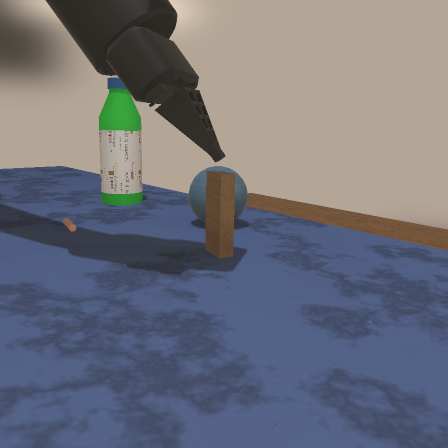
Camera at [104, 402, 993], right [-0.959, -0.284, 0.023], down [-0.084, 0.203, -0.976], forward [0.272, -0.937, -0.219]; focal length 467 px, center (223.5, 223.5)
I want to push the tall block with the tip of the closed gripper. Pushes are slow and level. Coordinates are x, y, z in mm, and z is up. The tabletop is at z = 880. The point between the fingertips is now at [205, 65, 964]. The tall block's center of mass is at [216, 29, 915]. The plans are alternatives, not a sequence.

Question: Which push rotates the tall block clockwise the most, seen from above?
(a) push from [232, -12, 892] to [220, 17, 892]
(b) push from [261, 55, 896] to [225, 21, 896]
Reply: (b)

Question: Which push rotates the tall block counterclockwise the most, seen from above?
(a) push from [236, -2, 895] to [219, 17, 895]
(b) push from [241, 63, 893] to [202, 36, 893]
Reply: (b)

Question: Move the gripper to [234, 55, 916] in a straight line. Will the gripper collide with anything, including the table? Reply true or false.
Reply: false

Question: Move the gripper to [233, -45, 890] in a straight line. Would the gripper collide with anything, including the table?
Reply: Yes.

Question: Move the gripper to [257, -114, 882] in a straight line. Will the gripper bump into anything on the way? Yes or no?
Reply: Yes
